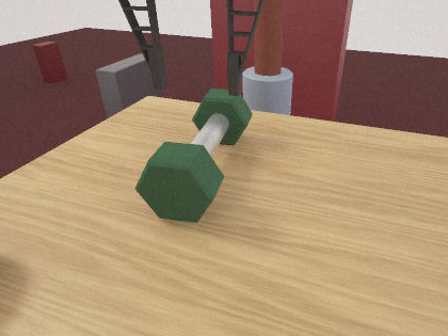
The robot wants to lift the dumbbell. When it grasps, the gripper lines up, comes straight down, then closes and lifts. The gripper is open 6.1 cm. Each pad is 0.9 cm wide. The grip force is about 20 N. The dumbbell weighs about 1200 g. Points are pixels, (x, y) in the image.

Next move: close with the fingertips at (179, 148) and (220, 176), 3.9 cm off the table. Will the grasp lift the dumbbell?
No.
